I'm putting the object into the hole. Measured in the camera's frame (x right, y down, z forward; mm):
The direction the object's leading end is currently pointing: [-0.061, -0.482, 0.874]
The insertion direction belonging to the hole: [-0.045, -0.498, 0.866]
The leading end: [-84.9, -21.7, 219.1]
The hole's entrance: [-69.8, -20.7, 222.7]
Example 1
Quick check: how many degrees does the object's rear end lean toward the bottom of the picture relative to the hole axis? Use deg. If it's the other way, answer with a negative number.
-1
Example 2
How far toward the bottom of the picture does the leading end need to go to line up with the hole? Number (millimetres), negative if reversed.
2.7
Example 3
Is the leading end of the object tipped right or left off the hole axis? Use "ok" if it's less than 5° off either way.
ok
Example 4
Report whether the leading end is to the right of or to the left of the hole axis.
Left
